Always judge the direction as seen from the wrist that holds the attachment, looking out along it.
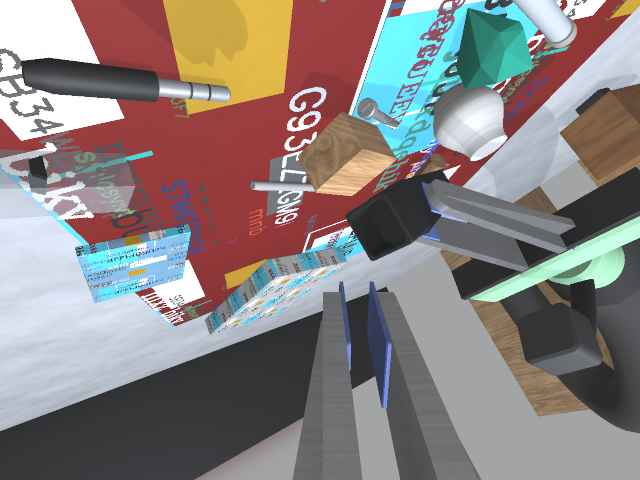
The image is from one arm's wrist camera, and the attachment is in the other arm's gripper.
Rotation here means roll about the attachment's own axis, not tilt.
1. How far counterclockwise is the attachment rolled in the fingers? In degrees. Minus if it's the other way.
9

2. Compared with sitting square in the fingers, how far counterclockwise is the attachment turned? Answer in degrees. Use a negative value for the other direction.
9
